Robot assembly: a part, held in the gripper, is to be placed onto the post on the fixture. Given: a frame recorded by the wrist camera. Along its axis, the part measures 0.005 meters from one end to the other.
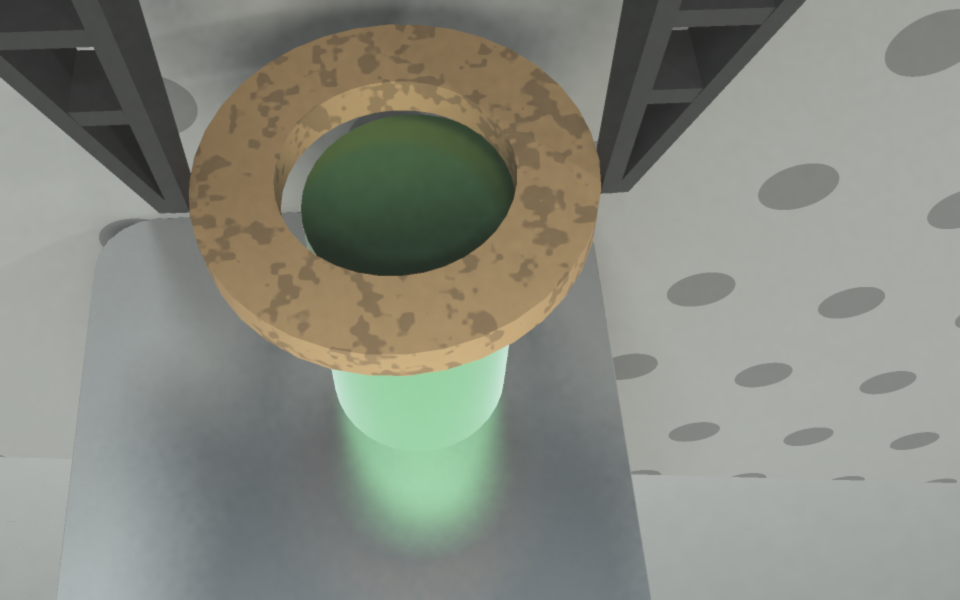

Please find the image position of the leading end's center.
(398, 200)
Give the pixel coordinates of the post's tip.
(414, 202)
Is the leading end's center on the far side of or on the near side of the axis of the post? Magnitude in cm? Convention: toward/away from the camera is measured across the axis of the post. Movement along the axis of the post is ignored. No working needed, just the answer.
0.0 cm
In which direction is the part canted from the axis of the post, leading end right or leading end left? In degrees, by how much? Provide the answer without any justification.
2° right
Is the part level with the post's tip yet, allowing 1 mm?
yes
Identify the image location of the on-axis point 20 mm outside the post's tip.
(411, 78)
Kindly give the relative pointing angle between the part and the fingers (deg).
2
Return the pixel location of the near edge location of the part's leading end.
(404, 376)
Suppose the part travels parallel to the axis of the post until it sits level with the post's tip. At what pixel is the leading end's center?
(399, 205)
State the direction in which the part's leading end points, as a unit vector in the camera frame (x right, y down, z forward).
[0.00, 0.51, 0.86]
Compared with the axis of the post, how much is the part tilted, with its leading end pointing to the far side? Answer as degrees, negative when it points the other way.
-1
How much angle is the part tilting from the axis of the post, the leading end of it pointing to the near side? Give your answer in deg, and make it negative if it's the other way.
1
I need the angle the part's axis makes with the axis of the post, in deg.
2
